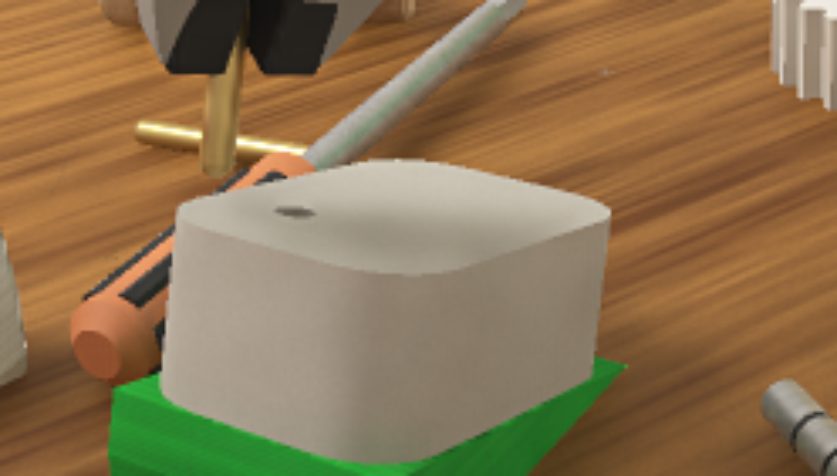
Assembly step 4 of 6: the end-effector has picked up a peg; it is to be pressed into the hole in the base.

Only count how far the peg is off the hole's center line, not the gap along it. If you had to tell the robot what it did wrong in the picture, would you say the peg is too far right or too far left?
I'd say it's too far left.
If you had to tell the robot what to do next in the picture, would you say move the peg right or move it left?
I'd say move it right.
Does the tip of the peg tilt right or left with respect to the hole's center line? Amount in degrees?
0°
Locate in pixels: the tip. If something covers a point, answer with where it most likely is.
[214, 176]
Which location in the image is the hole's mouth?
[295, 212]
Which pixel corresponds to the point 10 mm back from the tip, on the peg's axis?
[222, 100]
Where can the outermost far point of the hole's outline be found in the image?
[295, 207]
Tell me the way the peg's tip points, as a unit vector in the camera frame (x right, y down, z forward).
[-0.11, 0.99, 0.10]
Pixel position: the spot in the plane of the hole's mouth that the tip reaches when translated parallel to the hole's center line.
[212, 205]
